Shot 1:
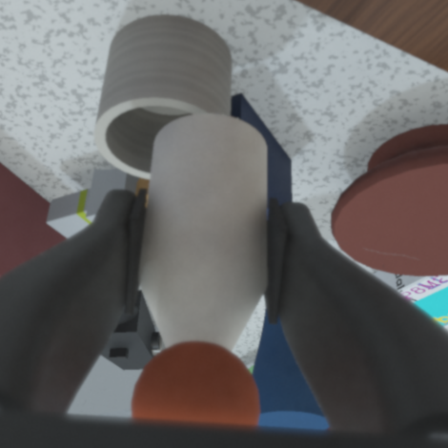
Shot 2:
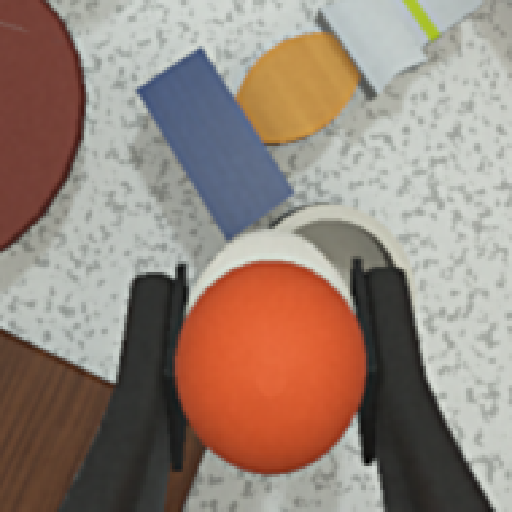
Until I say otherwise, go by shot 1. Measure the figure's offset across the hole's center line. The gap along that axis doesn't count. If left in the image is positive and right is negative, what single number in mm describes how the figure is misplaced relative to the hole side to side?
-10 mm
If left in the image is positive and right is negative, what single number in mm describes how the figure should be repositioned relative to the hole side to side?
+10 mm
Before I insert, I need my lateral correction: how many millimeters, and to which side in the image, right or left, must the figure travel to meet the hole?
10 mm, left
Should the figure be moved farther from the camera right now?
Yes
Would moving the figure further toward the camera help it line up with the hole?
No
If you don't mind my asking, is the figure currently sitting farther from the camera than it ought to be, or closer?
closer
